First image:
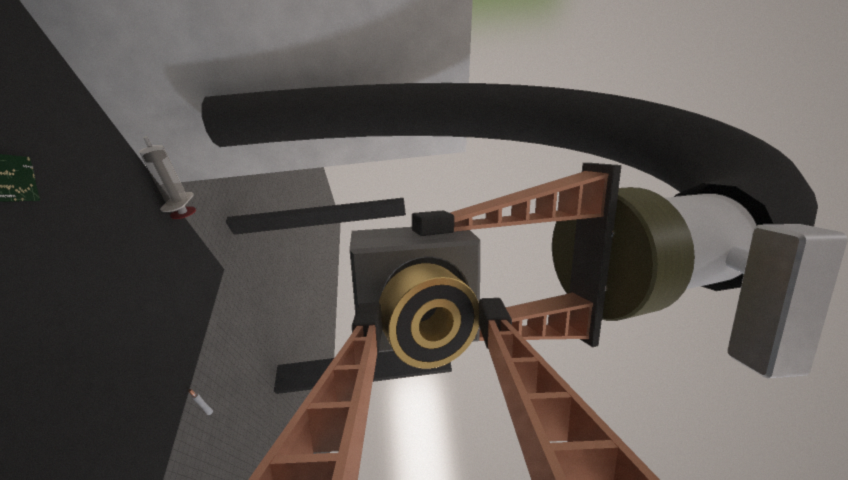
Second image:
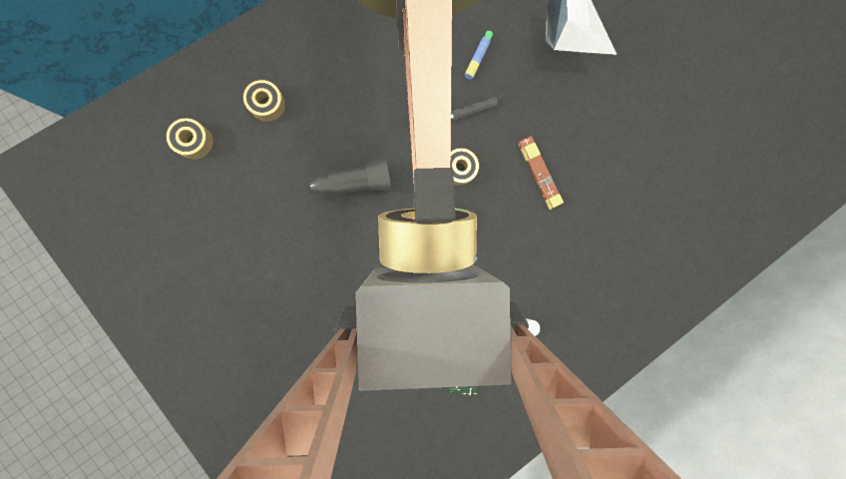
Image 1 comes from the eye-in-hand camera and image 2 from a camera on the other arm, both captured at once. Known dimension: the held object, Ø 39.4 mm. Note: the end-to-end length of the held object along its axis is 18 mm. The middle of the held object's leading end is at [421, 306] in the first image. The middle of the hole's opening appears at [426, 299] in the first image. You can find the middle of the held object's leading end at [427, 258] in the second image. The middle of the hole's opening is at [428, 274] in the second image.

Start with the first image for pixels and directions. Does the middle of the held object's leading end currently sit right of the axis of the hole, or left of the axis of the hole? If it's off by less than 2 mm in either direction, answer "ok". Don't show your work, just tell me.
left
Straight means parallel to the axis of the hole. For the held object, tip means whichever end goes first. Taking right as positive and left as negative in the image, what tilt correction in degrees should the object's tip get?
11°
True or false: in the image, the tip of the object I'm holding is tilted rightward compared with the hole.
False
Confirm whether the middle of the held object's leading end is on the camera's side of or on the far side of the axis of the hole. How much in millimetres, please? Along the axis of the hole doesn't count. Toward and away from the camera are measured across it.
camera's side, 1 mm
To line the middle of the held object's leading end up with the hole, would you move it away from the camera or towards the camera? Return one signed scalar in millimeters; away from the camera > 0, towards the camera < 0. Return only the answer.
1
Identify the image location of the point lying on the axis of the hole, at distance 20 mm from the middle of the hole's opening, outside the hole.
[434, 319]
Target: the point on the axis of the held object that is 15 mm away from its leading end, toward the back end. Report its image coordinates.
[433, 320]
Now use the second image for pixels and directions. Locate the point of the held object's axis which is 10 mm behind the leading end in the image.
[427, 234]
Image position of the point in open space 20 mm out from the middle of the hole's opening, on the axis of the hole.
[427, 225]
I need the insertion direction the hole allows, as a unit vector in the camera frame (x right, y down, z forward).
[0.03, 1.00, 0.04]
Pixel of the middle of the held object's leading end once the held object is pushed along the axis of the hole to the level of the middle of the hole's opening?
[428, 273]
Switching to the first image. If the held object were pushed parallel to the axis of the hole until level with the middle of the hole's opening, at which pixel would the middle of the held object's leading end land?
[419, 299]
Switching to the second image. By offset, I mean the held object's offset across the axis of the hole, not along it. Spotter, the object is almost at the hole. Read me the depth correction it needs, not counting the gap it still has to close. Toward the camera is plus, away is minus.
+3 mm
